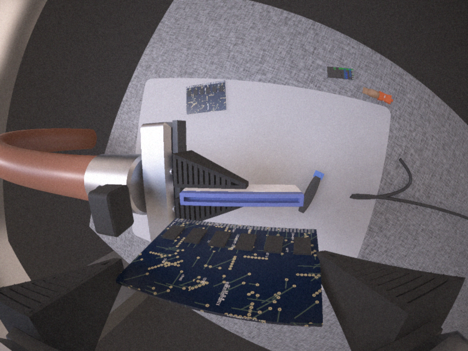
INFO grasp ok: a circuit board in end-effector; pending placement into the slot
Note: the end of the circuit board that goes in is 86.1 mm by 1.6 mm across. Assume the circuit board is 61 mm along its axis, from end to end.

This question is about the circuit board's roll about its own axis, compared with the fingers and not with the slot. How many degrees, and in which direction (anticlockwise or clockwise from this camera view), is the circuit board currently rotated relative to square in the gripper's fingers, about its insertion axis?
2°, anticlockwise
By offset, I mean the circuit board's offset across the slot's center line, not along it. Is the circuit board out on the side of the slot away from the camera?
Yes
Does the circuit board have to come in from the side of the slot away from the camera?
Yes
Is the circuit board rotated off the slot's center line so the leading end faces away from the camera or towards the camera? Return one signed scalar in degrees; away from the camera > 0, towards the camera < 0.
-8
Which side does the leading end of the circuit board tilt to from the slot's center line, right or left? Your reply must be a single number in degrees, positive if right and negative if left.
12
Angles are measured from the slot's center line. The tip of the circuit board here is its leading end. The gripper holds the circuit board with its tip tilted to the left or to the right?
The tip is tilted to the right.
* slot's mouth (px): (241, 200)
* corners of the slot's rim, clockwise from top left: (183, 196), (300, 198), (299, 203), (184, 201)
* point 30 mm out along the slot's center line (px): (240, 215)
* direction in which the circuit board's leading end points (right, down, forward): [0.27, -0.32, 0.91]
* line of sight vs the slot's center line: 18°
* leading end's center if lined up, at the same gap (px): (240, 220)
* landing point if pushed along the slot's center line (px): (241, 204)
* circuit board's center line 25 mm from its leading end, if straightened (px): (239, 247)
